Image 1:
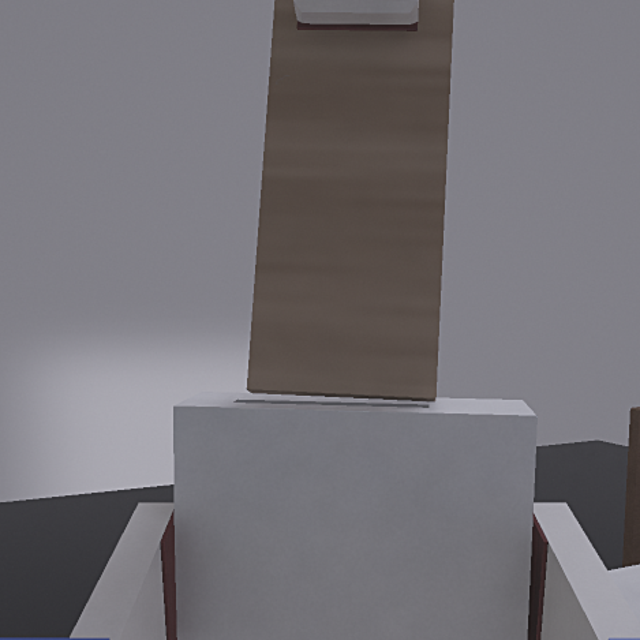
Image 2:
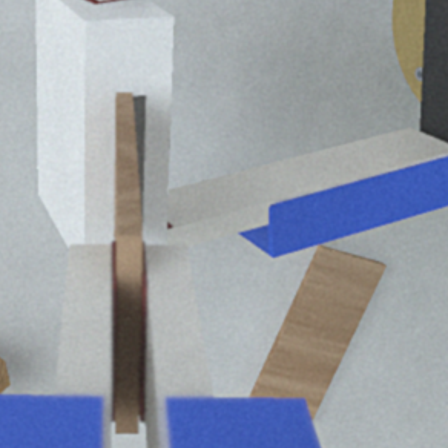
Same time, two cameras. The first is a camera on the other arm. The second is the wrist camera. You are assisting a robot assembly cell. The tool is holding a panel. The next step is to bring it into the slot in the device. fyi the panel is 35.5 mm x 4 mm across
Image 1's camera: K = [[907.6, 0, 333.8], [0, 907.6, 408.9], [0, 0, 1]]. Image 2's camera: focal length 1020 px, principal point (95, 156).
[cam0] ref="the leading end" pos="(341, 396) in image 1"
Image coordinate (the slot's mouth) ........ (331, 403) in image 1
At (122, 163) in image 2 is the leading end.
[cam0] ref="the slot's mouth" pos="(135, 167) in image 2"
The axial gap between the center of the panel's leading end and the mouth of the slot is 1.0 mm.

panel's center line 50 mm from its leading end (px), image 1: (356, 143)
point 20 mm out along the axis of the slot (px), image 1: (332, 294)
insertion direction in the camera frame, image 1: [-0.02, 0.99, 0.14]
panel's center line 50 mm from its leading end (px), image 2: (125, 247)
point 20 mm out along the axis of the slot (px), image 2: (161, 197)
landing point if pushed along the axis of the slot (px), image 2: (121, 162)
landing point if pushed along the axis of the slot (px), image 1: (341, 401)
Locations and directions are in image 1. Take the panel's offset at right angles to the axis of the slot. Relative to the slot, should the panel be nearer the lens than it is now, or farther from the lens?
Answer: Nearer
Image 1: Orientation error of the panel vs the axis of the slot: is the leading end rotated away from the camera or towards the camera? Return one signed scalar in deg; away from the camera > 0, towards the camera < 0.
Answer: -15
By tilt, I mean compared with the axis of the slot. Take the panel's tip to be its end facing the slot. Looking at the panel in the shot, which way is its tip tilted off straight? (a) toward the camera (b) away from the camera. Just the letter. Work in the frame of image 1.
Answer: a
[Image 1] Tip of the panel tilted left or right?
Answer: Left
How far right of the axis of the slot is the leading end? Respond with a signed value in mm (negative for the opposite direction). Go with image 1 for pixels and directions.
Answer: 1.8
